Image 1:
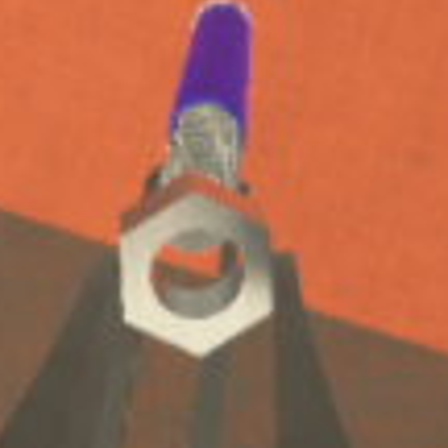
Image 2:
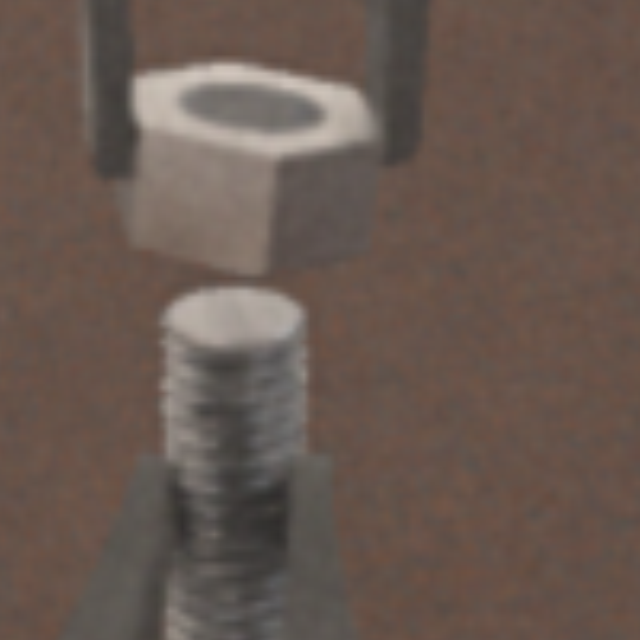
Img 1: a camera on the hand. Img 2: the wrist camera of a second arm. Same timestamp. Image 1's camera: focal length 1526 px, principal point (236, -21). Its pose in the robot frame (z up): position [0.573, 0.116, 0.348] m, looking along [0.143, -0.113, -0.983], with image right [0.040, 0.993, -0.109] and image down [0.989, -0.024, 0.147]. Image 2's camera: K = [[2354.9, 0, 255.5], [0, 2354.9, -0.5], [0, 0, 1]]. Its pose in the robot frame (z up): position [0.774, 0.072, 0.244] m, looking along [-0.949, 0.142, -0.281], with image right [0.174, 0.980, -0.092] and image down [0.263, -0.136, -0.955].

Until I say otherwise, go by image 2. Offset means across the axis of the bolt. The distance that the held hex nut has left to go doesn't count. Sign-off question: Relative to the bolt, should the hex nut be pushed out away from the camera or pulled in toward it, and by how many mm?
Out away from the camera, 1.8 mm
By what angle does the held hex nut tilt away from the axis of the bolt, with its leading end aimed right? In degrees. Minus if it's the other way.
-6
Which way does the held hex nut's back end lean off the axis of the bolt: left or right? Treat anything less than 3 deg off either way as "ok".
Right
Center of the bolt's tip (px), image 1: (194, 213)
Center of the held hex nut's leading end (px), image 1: (192, 247)
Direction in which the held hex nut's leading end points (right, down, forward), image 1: [-0.09, -0.17, 0.98]
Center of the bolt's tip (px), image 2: (234, 313)
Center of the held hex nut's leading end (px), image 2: (238, 226)
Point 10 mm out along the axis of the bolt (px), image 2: (234, 175)
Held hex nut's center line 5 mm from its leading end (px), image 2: (246, 156)
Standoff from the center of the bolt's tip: 7.1 mm
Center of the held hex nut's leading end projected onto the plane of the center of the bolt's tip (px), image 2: (239, 323)
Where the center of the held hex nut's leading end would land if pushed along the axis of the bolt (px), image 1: (195, 228)
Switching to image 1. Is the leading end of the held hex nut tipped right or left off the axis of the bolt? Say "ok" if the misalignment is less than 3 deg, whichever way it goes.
Left
